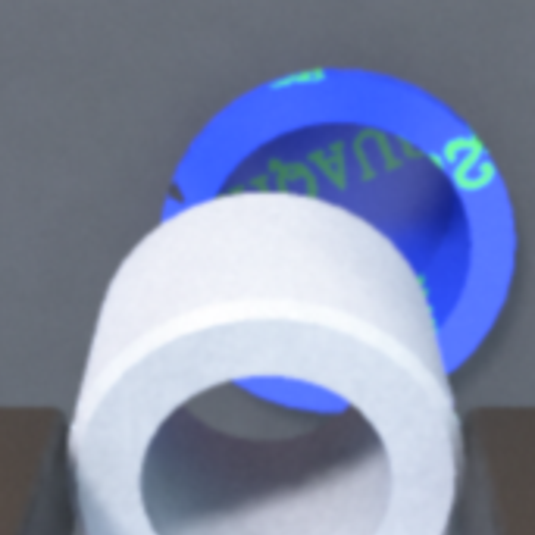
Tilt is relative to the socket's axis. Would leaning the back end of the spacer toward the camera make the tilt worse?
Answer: No
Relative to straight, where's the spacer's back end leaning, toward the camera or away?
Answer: It's leaning away from the camera.
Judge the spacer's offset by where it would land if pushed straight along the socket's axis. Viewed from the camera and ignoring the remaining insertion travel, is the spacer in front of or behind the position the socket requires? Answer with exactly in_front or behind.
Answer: in_front
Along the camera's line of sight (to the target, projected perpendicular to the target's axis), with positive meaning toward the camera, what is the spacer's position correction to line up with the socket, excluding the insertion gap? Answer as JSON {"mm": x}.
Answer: {"mm": -3}
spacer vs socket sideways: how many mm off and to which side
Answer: 7 mm, left
